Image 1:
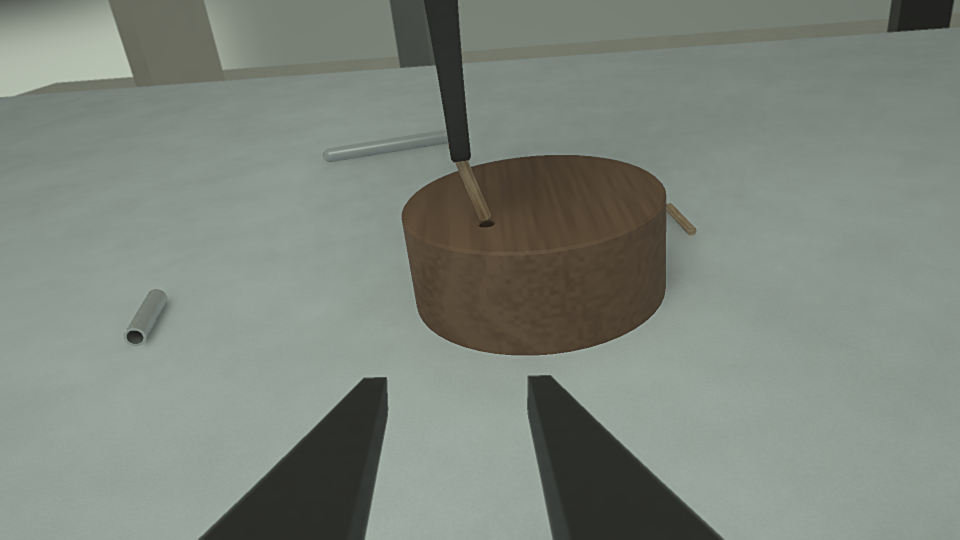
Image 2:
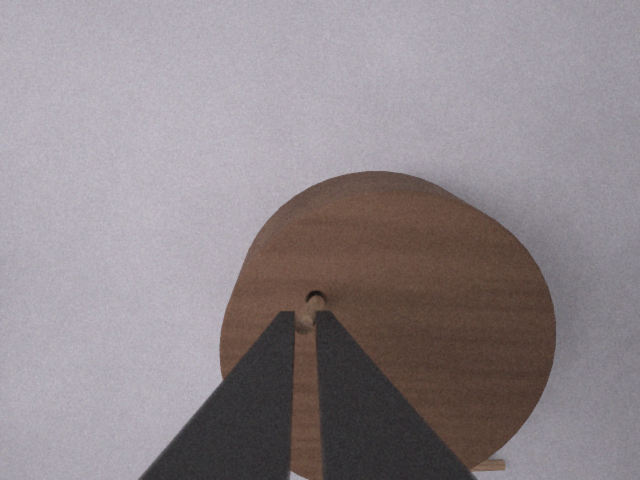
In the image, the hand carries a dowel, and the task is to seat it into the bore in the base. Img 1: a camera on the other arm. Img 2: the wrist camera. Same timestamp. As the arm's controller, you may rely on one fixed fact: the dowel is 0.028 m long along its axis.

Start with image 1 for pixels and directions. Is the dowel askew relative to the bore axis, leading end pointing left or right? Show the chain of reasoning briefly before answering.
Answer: Leading end at [485, 217]
20 mm back along its center line: [463, 166]
If it were straight, that would be at [478, 159]
The difference has a component of 15.8 px left
At about 3.14 px/mm, that's 15.8 / 3.14 = 5.0 mm
Its rear end leans asin(5.0 / 20) = 14° that way, so its leading end points right
Final answer: Right
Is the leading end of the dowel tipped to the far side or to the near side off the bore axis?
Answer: Far side
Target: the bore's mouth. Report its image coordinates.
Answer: [486, 223]
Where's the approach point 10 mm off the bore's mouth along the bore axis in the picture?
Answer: [483, 195]
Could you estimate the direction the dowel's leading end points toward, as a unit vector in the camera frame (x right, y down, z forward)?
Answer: [0.35, 0.76, 0.54]
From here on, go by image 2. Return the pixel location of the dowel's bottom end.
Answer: [316, 303]
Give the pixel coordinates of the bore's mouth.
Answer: [316, 299]
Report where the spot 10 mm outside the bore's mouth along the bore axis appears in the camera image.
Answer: [317, 316]
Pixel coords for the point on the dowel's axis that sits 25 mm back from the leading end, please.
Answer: [305, 321]
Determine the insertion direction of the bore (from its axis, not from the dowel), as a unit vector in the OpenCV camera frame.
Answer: [-0.03, -0.28, 0.96]
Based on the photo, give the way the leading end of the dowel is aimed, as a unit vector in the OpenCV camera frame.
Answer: [0.09, -0.02, 1.00]
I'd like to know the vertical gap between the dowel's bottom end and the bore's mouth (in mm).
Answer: 2.4 mm
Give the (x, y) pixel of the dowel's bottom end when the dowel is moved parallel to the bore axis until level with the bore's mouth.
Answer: [316, 299]
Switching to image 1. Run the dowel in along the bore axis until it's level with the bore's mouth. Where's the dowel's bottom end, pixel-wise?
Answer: [486, 223]
